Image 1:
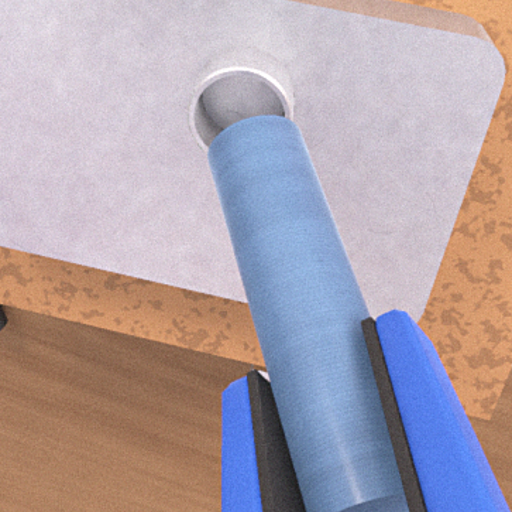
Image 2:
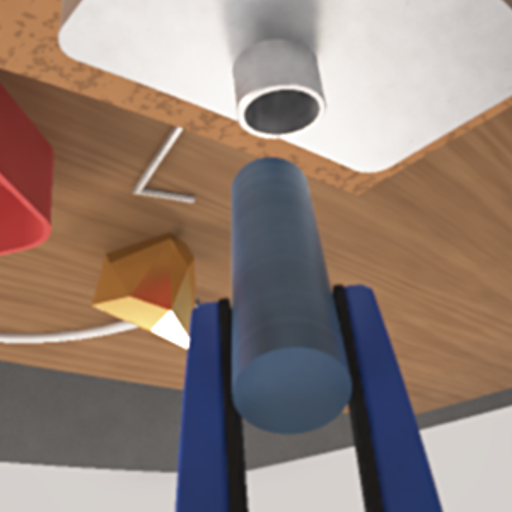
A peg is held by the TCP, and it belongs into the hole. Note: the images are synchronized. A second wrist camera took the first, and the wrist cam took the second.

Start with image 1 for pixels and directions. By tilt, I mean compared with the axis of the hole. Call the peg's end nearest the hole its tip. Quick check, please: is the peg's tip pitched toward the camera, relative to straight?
Yes
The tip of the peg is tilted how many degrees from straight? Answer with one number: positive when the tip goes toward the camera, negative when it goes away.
+25°
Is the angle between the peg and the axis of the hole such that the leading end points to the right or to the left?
left
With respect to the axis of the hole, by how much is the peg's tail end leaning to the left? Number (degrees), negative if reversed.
-22
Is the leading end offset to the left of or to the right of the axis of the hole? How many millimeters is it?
3 mm right
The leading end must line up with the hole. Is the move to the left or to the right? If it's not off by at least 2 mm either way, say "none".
left
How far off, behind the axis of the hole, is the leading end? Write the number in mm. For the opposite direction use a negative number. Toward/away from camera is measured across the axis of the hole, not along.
-3
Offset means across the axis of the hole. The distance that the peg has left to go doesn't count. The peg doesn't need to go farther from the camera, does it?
Yes, it does.
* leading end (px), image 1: [254, 148]
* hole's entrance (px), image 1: [239, 118]
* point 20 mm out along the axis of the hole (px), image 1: [228, 169]
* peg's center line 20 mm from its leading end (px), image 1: [293, 265]
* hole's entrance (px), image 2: [281, 113]
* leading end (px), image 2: [269, 192]
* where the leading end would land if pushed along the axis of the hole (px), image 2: [260, 115]
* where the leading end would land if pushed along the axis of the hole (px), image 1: [261, 106]
